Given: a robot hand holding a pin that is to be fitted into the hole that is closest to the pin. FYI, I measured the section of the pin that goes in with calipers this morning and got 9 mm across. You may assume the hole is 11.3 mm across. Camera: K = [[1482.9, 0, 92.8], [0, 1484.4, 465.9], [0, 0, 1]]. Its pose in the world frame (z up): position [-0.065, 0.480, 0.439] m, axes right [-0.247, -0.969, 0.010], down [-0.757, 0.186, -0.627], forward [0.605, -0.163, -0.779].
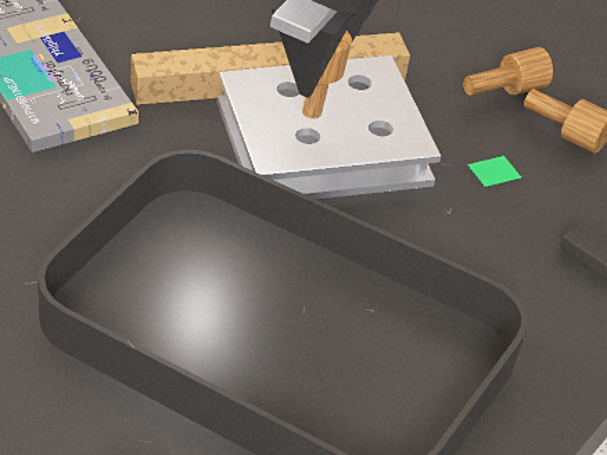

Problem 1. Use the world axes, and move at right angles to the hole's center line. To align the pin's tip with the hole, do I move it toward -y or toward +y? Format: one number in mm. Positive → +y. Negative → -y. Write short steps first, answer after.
Move to the right ≈ -0.1 mm, along [-0.42, -0.91, 0.00]
Move further from the camera ≈ -3.6 mm, along [0.91, -0.42, 0.00]
y: -0.1 × -0.91 + -3.6 × -0.42 = 1.6 mm
Answer: 1.6
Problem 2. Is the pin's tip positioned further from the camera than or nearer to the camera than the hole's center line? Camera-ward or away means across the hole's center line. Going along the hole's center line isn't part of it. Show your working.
Bottom at (311,112), hole at (307,136)
Gap along the axis ≈ 10.4 mm
Pushed straight in, it lands at (308,131)
Its miss has a component of 5.1 px further from the camera
Scale that way ≈ 1.42 px/mm
Offset = 5.1 / 1.42 = 3.6 mm
Answer: further
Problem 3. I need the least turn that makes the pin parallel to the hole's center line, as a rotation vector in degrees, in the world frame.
[-3, 3, 0]
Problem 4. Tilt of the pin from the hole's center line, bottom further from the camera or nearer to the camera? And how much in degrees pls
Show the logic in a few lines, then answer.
Bottom at (311,112)
10 mm back along its center line: (316,93)
If it were straight, that would be at (314,93)
The difference has a component of 0.3 px nearer to the camera
At about 1.42 px/mm, that's 0.3 / 1.42 = 0.2 mm
Its top leans asin(0.2 / 10) = 1° that way, so its bottom points further from the camera
Answer: further, 1°
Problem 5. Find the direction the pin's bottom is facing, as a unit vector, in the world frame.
[0.05, 0.05, -1.00]
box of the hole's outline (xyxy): [295, 127, 320, 144]
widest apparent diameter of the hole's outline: 25 px
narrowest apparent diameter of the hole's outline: 16 px
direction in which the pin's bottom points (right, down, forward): [-0.07, 0.60, 0.80]
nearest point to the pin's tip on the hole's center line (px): (310,116)
